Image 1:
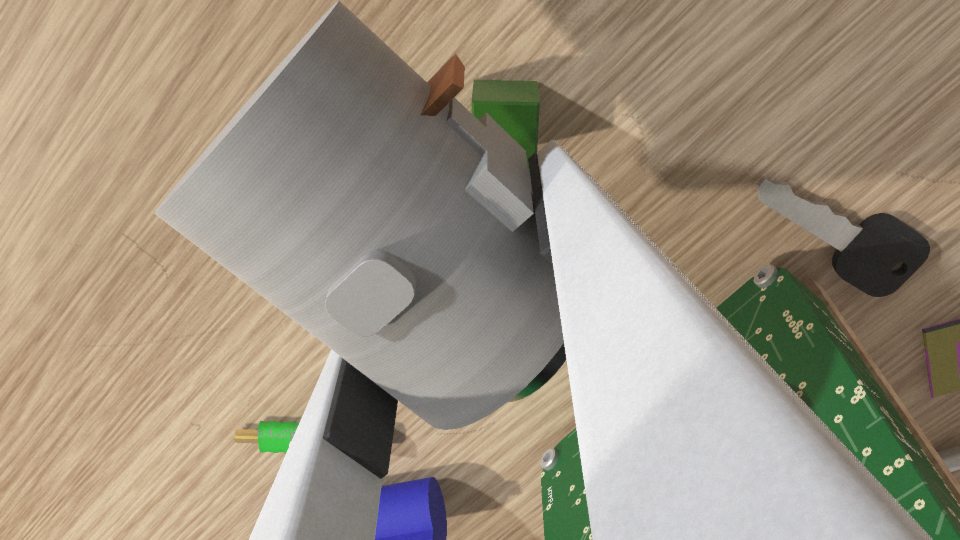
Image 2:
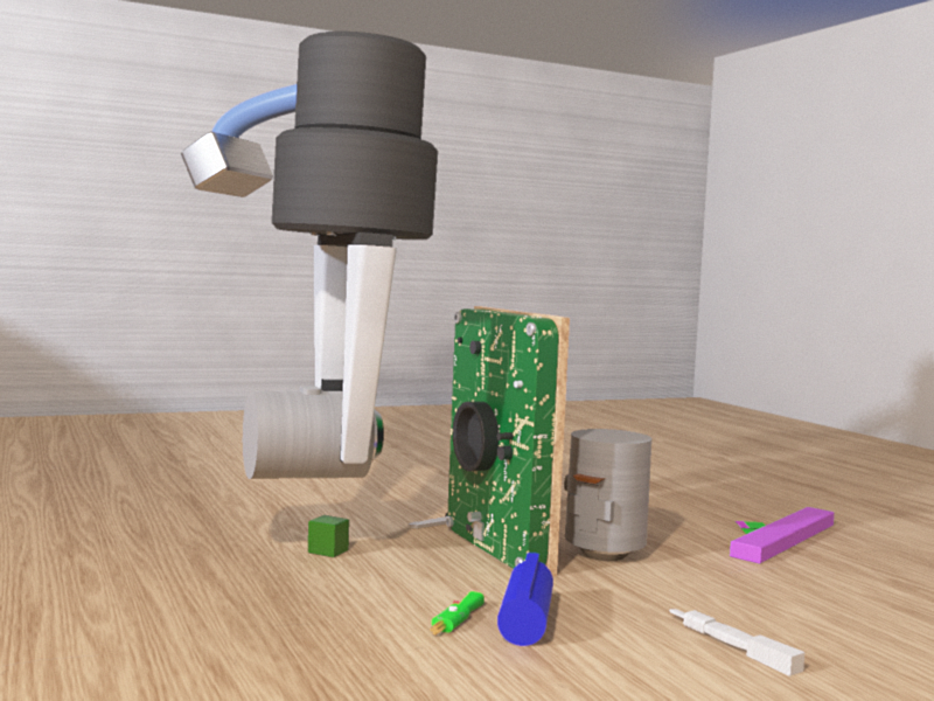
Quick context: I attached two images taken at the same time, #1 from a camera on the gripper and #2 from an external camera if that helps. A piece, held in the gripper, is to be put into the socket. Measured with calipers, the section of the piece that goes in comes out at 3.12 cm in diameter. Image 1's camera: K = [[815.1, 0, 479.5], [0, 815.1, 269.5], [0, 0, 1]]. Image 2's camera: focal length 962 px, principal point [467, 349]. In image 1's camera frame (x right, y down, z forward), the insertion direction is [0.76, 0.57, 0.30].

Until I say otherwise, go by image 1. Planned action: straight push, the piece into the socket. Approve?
Not yet. Swing the piece's back end 4 degrees down in the image and 4 degrees away from the camera, pivoting on its tip. Shift the piece 5 mm down in the image and 5 mm away from the camera. Then slide it straight in.
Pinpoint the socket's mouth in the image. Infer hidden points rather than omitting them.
[688, 494]
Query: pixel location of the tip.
[535, 350]
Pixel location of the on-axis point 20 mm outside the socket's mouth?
[620, 445]
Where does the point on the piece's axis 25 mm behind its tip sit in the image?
[438, 268]
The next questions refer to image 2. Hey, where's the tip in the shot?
[377, 434]
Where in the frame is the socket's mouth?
[467, 436]
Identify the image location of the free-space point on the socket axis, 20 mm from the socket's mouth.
[433, 438]
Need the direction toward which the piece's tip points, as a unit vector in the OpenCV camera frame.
[0.92, 0.03, 0.38]
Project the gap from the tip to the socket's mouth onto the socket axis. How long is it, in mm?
50 mm
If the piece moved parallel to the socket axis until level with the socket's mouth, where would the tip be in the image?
[461, 430]
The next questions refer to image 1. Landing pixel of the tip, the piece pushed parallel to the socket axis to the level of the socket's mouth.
[715, 482]
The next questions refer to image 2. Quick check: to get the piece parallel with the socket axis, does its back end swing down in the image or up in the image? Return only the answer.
Down
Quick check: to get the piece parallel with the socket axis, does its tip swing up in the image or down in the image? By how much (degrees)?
3 degrees up
